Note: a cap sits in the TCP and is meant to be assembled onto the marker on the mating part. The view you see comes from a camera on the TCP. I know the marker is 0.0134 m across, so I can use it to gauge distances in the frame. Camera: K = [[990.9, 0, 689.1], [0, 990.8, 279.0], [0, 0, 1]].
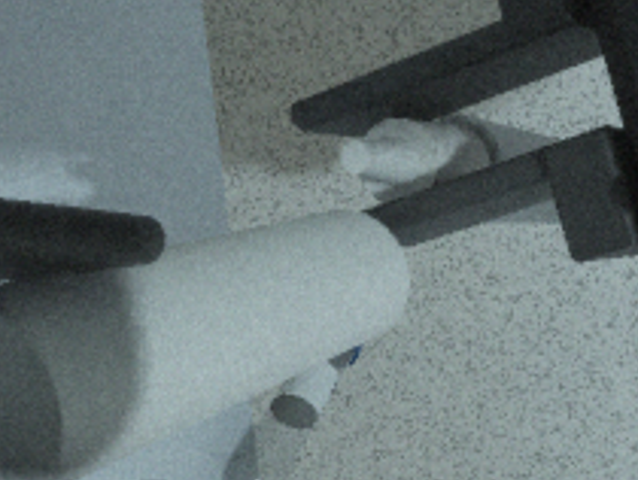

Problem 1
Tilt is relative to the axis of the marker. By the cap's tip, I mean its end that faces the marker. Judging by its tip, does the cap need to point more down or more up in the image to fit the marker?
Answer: down
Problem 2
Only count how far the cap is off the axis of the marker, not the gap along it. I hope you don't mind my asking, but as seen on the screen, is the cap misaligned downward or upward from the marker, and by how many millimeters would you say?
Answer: Downward, 15 mm
